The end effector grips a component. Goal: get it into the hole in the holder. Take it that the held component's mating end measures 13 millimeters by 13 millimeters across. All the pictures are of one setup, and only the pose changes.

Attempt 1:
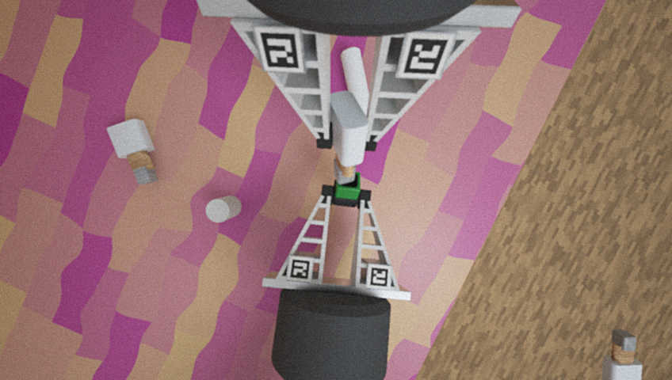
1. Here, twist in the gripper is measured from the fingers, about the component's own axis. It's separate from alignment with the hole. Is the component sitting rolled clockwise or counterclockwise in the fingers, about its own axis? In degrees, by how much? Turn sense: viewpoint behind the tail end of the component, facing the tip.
counterclockwise, 22°

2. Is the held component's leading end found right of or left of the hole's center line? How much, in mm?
left, 4 mm

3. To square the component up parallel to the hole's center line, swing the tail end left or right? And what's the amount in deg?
right, 6°
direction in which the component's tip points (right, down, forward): [-0.01, 0.55, 0.83]
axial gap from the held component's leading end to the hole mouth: 3 mm

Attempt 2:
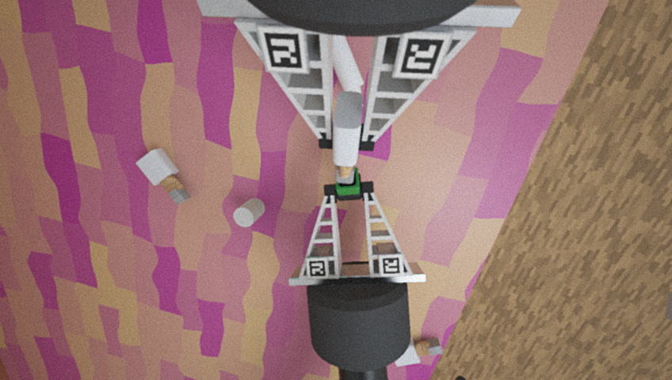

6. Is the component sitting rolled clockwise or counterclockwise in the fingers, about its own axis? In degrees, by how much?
clockwise, 2°

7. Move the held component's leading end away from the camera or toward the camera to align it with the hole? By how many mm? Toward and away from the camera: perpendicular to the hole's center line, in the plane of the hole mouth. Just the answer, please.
toward, 1 mm

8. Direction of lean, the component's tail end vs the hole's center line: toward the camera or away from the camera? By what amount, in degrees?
away, 12°

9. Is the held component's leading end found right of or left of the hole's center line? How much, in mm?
left, 1 mm

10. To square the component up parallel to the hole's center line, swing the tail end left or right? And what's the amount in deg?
left, 10°
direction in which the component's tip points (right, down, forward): [-0.01, 0.55, 0.83]
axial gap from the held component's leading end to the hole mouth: 2 mm

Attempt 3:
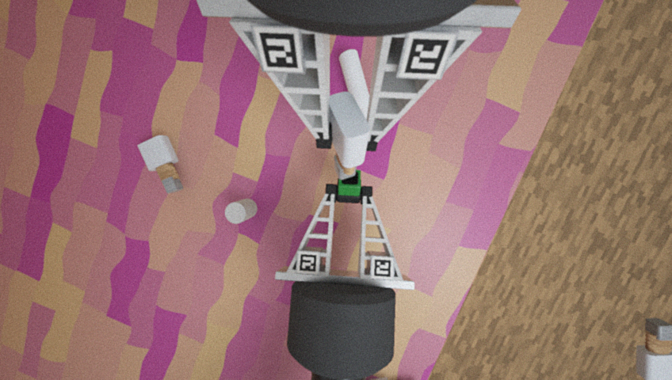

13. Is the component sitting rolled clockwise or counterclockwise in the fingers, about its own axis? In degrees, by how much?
counterclockwise, 24°

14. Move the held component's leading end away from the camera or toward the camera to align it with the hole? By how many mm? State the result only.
away, 3 mm

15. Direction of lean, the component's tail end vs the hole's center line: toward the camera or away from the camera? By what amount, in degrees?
toward, 7°

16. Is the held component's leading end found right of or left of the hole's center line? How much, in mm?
left, 4 mm
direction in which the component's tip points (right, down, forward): [0.00, 0.43, 0.90]
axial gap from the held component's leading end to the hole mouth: 12 mm

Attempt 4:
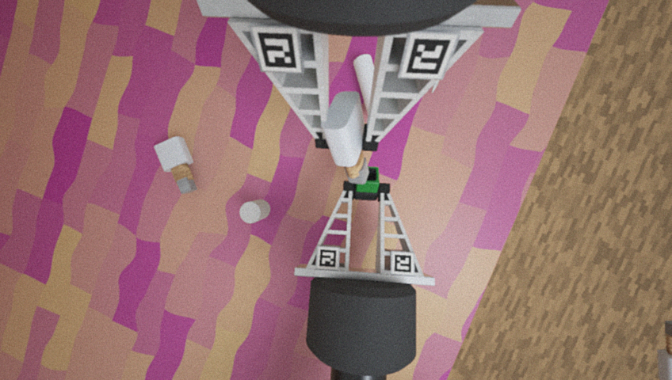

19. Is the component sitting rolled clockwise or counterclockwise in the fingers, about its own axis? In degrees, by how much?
clockwise, 15°

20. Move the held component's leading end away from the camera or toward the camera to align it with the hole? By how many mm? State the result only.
away, 14 mm

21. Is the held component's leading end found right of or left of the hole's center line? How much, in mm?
left, 7 mm

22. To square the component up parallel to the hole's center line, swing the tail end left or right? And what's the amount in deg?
right, 14°
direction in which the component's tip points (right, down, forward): [0.24, 0.56, 0.79]
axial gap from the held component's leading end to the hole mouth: 12 mm

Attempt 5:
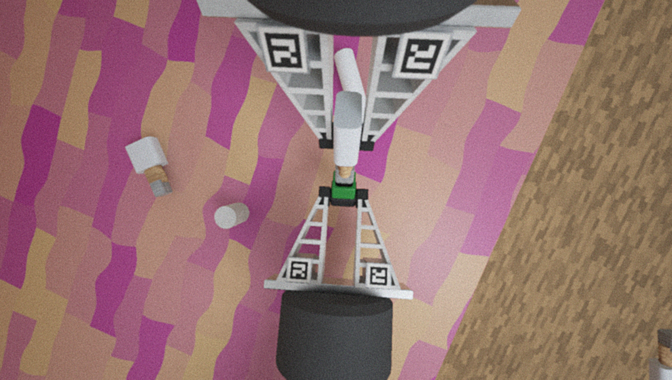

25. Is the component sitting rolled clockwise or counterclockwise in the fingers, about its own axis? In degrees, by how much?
0°

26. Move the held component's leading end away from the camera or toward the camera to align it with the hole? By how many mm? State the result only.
0 mm

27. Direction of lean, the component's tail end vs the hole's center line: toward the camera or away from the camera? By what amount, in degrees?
0°

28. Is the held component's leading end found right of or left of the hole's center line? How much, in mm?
0 mm

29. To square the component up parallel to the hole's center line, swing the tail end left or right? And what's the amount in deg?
0°
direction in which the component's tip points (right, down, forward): [-0.01, 0.55, 0.83]
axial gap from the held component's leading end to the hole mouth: 4 mm

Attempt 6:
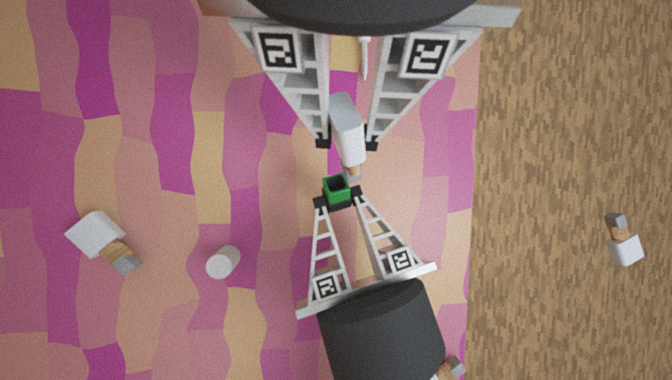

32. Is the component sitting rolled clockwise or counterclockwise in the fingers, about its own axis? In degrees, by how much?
counterclockwise, 21°

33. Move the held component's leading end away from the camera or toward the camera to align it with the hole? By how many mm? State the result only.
toward, 4 mm

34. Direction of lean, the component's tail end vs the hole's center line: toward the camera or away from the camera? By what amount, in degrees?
toward, 3°

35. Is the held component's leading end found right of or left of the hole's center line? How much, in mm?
right, 12 mm

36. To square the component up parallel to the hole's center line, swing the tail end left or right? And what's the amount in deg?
right, 7°
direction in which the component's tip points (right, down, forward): [0.15, 0.52, 0.84]
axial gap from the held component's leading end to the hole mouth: 5 mm

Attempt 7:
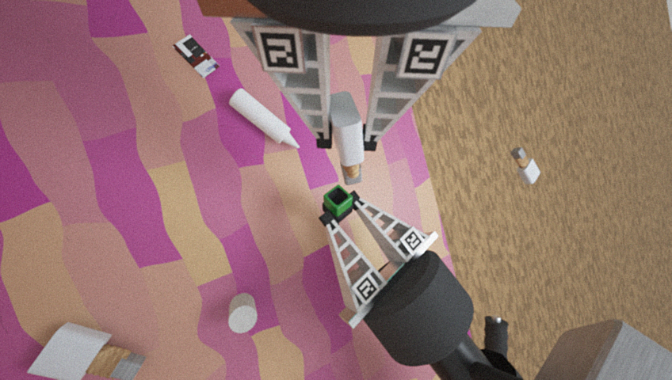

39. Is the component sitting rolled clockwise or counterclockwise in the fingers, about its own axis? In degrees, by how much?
counterclockwise, 15°

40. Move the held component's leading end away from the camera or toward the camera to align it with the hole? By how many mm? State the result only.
toward, 4 mm

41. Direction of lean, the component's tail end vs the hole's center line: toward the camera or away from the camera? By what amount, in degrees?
away, 2°

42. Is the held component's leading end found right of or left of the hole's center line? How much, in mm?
right, 10 mm

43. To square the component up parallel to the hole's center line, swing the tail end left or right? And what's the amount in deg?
right, 9°
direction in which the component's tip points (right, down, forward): [0.14, 0.58, 0.80]
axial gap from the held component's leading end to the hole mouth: 21 mm
